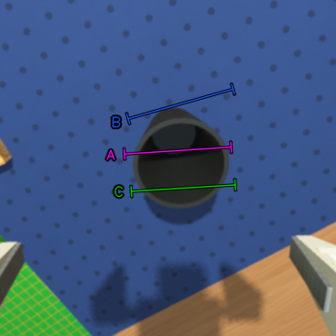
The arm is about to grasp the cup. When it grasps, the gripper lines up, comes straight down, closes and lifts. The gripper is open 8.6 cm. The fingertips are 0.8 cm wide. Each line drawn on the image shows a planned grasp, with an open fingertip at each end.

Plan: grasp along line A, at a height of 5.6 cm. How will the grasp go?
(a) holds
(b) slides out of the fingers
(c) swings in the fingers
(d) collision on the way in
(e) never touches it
a
